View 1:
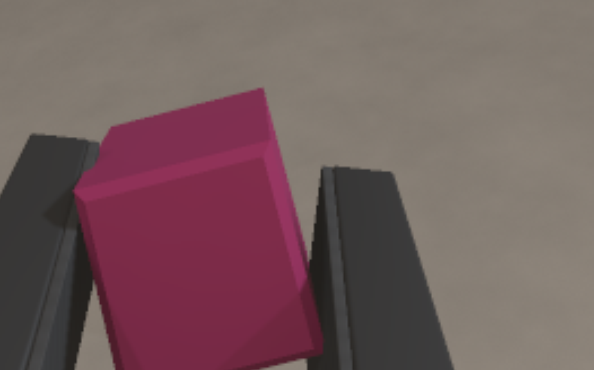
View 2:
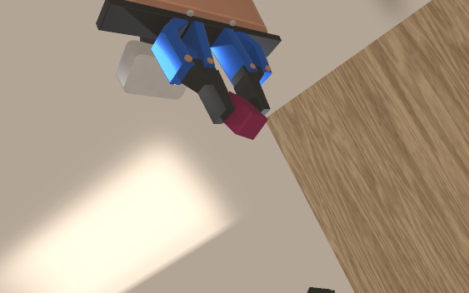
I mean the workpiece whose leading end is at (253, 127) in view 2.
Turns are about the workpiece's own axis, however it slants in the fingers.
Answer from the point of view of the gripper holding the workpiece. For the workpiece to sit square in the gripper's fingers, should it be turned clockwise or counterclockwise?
Clockwise
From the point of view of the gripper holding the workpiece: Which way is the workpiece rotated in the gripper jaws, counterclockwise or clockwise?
Counterclockwise
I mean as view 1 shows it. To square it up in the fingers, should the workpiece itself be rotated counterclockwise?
No
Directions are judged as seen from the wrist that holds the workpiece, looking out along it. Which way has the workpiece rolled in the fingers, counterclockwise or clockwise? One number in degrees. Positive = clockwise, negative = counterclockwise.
-20
